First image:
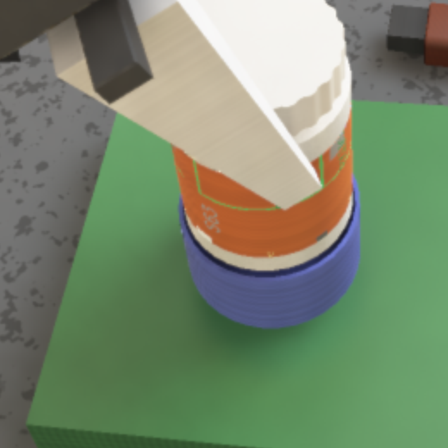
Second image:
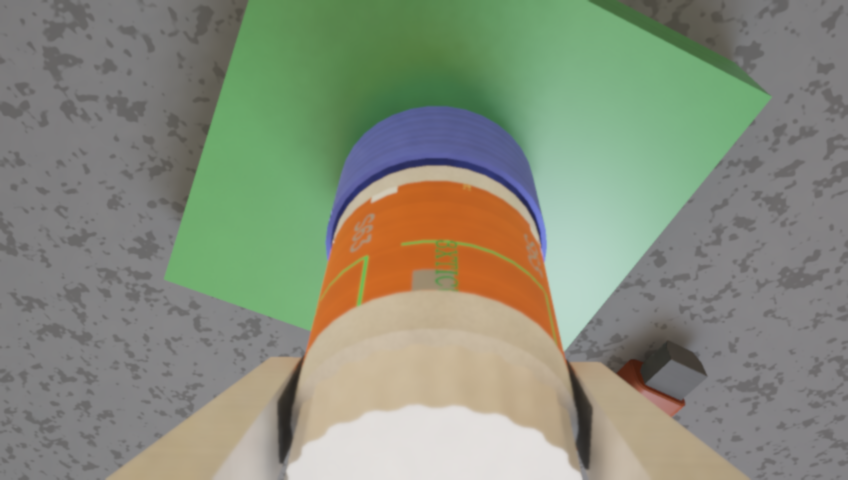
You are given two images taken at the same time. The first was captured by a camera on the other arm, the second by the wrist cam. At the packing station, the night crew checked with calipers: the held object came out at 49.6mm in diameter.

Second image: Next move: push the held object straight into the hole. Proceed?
Yes. It's lined up and straight, so slide it straight in.
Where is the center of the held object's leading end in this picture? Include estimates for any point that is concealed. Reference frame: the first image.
(268, 200)
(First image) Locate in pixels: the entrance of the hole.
(268, 201)
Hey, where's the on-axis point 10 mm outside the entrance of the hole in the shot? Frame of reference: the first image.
(266, 181)
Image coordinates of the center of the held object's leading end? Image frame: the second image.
(436, 252)
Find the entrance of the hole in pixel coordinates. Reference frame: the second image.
(435, 252)
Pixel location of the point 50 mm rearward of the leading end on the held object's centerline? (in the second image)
(434, 413)
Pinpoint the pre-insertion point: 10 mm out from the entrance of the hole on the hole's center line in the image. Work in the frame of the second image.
(435, 277)
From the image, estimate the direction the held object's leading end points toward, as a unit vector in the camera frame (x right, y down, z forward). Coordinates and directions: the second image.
[0.02, -0.56, 0.83]
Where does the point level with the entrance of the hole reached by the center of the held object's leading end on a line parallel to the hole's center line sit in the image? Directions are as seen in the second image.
(436, 252)
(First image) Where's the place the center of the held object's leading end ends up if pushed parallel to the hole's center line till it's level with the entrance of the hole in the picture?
(268, 200)
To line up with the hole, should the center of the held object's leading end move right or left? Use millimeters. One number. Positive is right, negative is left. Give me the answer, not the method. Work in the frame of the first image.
0
